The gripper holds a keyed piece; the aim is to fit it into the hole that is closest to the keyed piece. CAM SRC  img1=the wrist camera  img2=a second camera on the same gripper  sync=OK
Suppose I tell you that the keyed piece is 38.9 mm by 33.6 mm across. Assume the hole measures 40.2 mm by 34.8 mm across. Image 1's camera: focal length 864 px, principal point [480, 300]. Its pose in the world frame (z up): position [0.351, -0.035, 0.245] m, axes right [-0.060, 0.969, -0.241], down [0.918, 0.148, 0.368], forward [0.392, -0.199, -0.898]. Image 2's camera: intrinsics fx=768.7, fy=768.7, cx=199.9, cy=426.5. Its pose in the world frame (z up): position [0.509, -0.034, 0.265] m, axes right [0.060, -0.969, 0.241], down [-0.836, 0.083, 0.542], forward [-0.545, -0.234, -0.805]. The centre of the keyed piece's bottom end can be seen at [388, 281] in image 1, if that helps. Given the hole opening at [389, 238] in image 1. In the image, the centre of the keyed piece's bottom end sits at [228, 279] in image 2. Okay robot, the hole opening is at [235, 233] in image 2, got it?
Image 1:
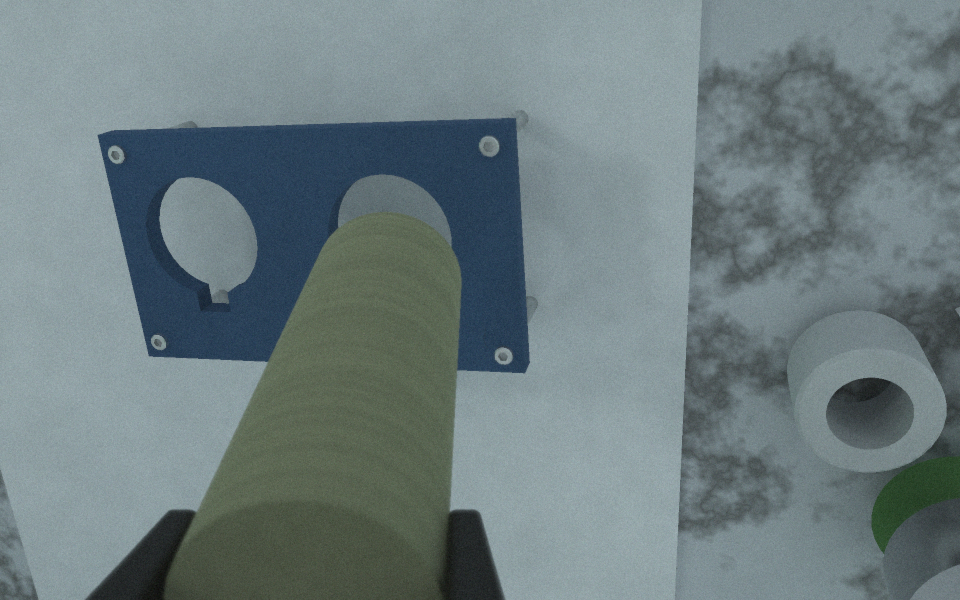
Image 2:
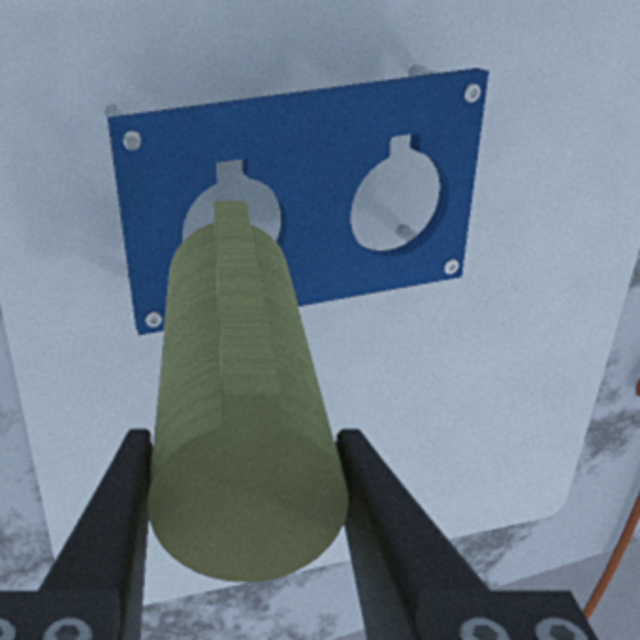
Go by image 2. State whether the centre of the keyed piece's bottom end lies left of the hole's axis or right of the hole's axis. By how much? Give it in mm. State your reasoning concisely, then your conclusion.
Leading end at [228, 279], hole at [235, 233]
Gap along the axis ≈ 32.6 mm
Pushed straight in, it lands at [200, 239]
Its miss has a component of 35.1 px left
Scale that way ≈ 3.06 px/mm
Offset = 35.1 / 3.06 = 11.5 mm
Answer: 11.5 mm left

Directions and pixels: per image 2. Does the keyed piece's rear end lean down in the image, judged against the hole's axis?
no

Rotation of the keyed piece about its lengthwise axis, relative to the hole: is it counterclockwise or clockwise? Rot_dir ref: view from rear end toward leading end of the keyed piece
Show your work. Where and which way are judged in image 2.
Across its leading end, its midline runs from [169, 279] to [287, 279]
Matched to the hole, that would run from [169, 283] to [287, 275]
So it's rolled about 4° clockwise
Answer: clockwise
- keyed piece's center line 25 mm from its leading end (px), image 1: [376, 329]
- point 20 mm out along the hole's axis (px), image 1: [361, 263]
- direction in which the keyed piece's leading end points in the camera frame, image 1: [0.00, -0.41, 0.91]
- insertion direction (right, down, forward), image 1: [0.24, -0.37, 0.90]
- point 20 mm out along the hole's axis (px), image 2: [254, 256]
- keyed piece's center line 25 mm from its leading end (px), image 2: [231, 316]
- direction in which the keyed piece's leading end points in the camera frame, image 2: [0.00, -0.53, 0.85]
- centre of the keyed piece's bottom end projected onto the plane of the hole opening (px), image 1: [430, 238]
